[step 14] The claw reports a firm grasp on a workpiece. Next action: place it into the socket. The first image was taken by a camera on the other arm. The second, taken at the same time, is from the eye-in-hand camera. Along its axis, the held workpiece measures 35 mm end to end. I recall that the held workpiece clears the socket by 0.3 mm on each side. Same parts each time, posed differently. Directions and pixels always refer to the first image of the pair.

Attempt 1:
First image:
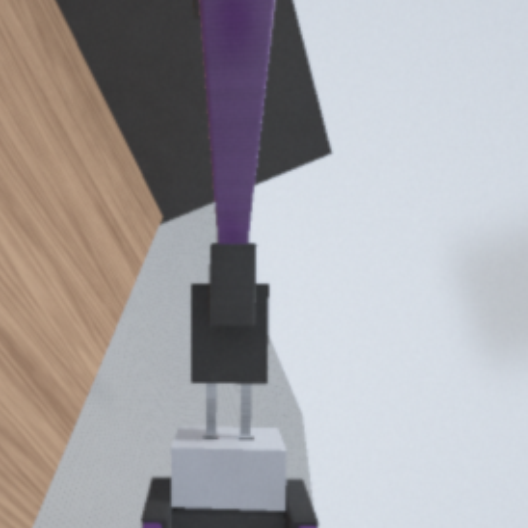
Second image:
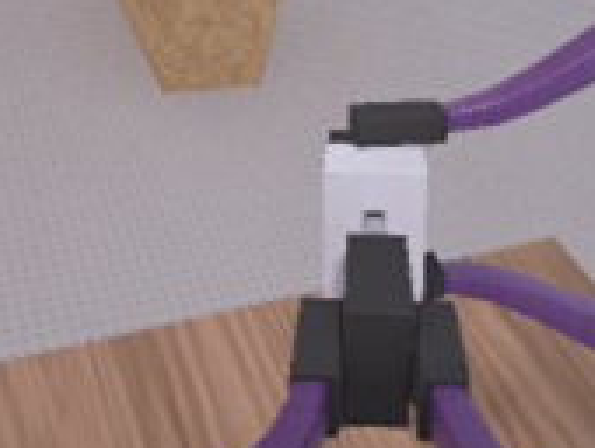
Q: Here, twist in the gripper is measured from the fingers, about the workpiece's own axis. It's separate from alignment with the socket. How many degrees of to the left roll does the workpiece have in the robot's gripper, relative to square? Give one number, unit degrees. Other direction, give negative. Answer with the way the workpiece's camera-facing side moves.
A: 0
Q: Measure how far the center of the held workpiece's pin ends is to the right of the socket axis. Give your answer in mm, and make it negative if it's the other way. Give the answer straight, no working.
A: 0
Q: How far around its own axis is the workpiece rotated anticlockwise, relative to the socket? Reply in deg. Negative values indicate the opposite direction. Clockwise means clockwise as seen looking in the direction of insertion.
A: 0
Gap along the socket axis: 1 mm

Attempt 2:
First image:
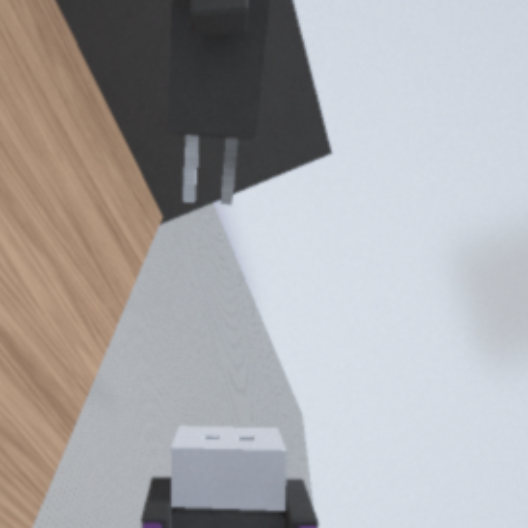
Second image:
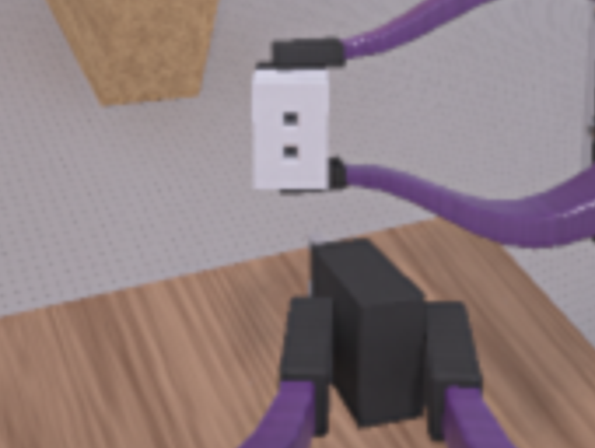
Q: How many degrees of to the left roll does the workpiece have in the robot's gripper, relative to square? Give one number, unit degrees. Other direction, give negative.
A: -1
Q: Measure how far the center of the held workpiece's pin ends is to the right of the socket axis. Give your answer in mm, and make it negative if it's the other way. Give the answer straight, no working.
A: -5
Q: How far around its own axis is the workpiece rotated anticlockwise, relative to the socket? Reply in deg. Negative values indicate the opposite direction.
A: 0
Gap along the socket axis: 53 mm

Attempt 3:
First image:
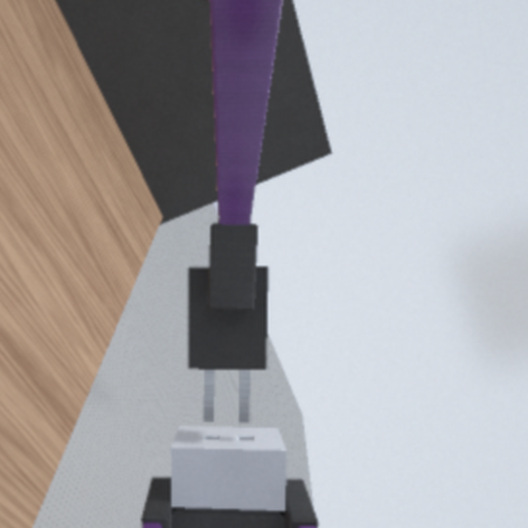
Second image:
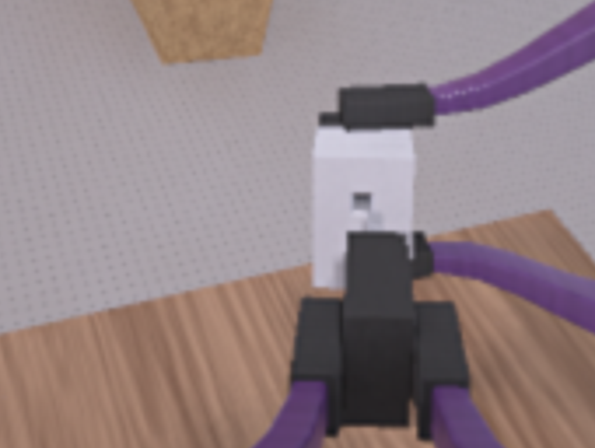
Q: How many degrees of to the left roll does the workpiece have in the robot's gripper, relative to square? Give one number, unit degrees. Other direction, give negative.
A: 0
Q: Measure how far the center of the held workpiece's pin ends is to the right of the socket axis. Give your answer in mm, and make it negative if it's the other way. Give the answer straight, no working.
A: 0
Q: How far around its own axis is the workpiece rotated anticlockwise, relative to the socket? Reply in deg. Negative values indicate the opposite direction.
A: 0
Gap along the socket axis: 4 mm
